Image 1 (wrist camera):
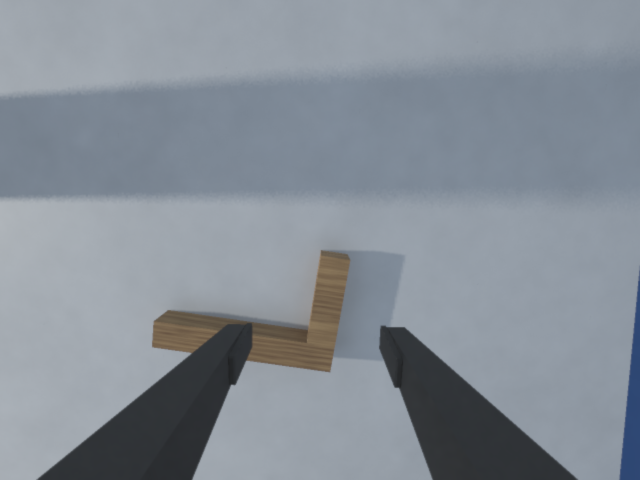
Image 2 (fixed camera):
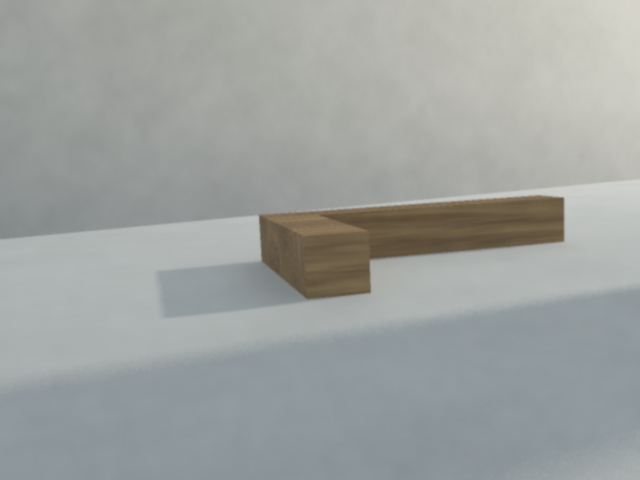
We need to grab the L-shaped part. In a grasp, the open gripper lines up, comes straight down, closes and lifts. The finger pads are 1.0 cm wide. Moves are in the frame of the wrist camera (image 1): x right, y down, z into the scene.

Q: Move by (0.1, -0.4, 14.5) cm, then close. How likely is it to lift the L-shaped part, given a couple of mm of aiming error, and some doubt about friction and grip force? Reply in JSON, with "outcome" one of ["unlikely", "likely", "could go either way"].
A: {"outcome": "could go either way"}

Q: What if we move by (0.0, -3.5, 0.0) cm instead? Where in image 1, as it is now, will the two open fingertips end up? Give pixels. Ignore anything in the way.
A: (252, 241) and (379, 243)

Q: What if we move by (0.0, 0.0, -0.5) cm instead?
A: (249, 339) and (382, 342)

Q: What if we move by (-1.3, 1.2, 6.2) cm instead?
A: (256, 319) and (335, 320)

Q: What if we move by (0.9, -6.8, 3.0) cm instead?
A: (287, 173) and (385, 175)
